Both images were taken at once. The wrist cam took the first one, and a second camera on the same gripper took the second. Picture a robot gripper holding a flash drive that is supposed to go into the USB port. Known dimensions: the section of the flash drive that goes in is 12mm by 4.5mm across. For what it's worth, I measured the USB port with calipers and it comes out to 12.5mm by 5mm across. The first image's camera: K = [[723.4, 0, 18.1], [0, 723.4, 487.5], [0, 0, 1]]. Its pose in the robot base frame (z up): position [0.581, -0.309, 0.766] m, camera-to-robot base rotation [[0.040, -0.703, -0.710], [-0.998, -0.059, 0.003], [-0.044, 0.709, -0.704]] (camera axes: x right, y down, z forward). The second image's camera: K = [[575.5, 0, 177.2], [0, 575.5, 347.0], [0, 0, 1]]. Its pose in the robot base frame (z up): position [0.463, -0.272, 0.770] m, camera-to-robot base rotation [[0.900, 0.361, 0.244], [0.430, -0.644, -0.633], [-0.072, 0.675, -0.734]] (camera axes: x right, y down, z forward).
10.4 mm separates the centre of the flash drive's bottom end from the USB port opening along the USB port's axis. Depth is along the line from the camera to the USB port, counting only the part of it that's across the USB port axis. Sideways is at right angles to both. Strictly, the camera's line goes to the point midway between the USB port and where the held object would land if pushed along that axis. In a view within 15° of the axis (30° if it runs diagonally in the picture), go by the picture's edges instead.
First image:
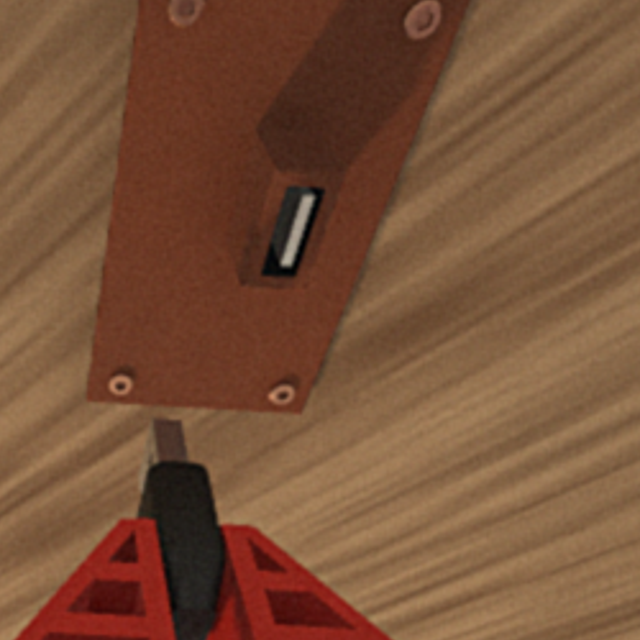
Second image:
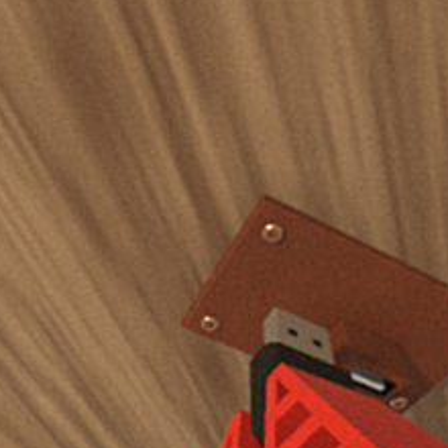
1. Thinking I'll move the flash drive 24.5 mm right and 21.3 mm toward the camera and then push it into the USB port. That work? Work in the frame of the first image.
Yes. It's already straight, so go ahead.
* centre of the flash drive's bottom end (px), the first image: (159, 448)
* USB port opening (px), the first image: (291, 234)
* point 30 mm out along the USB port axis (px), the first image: (356, 369)
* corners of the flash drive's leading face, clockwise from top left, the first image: (151, 417), (182, 418), (166, 477), (138, 476)
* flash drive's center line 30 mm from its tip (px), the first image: (182, 614)
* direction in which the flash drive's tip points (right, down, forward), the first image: [0.04, -0.71, 0.70]
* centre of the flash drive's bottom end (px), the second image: (295, 325)
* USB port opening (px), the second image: (369, 381)
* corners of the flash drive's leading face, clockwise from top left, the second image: (275, 306), (328, 329), (315, 344), (262, 322)
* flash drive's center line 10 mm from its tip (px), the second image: (300, 362)
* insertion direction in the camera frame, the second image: [0.07, -0.67, 0.73]
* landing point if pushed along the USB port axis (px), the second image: (291, 293)
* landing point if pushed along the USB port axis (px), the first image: (153, 405)
